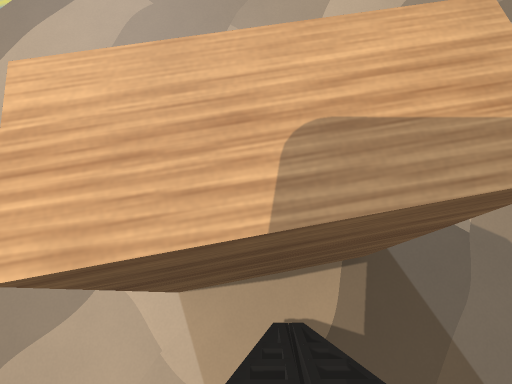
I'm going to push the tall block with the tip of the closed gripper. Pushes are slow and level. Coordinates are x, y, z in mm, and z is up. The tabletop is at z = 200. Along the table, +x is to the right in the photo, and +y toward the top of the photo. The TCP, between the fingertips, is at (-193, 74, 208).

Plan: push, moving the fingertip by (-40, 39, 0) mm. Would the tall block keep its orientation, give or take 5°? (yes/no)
no
